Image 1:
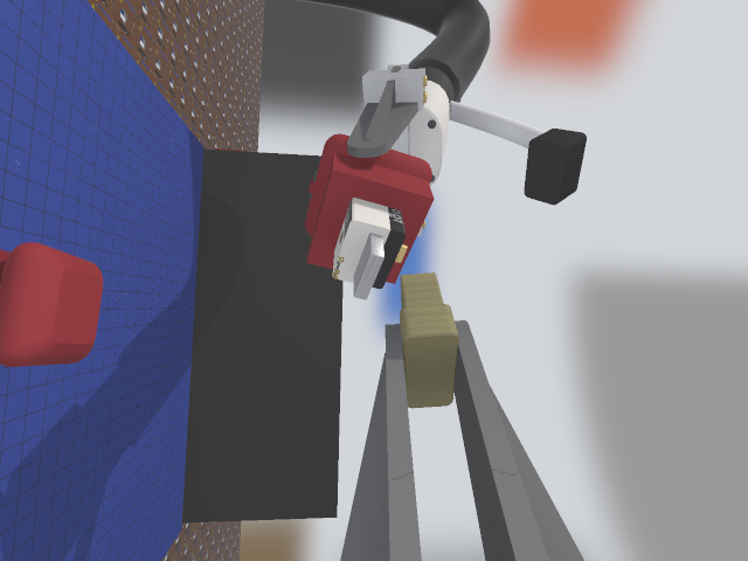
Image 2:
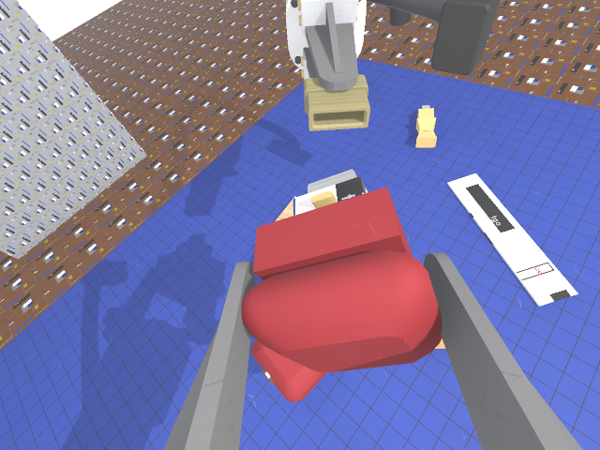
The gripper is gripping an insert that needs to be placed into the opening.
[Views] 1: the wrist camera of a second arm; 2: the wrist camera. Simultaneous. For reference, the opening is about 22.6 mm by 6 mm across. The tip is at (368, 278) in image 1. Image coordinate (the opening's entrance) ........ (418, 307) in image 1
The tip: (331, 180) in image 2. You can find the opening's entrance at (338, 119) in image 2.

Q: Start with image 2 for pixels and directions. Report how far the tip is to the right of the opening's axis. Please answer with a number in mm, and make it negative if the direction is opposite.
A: -6.9

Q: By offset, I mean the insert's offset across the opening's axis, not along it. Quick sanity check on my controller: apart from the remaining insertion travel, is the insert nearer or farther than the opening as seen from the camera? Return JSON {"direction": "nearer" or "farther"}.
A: {"direction": "farther"}

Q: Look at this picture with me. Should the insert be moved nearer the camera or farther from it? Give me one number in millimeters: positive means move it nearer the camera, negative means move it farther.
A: +14.7 mm

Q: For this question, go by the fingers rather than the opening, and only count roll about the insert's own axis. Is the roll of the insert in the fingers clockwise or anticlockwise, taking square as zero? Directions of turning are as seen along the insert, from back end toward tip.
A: anticlockwise

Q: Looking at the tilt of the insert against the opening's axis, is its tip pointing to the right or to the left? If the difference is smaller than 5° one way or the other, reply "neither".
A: neither

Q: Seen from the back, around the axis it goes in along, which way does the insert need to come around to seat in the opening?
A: Clockwise

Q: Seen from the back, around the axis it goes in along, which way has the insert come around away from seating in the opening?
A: Counterclockwise
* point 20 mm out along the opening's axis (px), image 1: (411, 269)
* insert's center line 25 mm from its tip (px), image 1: (367, 241)
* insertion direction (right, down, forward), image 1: [0.02, 0.61, -0.79]
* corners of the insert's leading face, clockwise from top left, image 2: (307, 184), (352, 168), (355, 176), (312, 191)
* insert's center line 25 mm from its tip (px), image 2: (336, 225)
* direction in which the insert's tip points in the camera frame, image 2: [-0.02, -0.79, 0.61]
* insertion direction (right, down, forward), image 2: [-0.02, -0.79, 0.61]
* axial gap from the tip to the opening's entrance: 22.6 mm
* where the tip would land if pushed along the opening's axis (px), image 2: (327, 147)
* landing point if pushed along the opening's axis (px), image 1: (369, 322)
